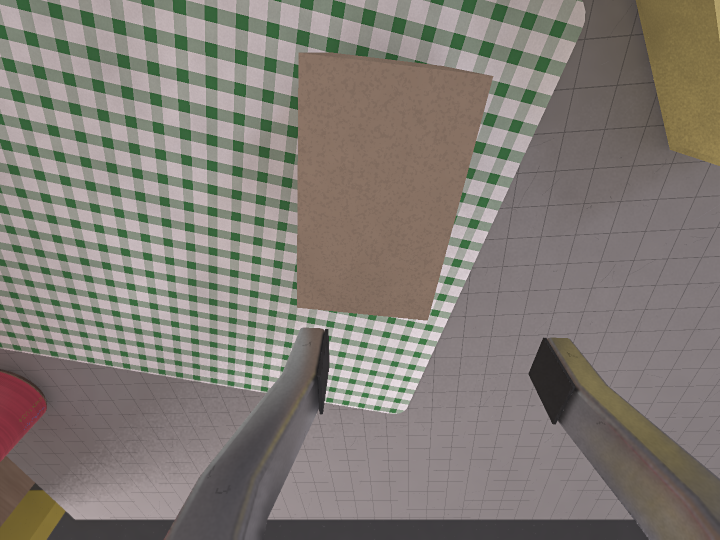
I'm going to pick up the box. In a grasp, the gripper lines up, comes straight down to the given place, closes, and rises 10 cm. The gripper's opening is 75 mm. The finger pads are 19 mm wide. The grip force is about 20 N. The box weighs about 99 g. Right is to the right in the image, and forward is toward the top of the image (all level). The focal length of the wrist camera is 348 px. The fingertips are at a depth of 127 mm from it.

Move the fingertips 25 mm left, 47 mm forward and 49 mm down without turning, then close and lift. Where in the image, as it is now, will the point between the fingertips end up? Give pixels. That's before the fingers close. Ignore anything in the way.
(366, 180)

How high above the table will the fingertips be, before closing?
52 mm

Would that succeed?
Yes.

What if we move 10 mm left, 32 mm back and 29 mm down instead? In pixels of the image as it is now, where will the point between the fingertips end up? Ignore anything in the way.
(394, 356)

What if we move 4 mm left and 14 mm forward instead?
(424, 322)

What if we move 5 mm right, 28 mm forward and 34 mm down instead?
(440, 240)

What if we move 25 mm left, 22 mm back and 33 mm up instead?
(361, 474)

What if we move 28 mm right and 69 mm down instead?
(466, 258)

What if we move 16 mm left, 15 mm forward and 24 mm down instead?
(386, 279)

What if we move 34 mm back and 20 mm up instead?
(429, 459)

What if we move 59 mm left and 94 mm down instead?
(310, 235)
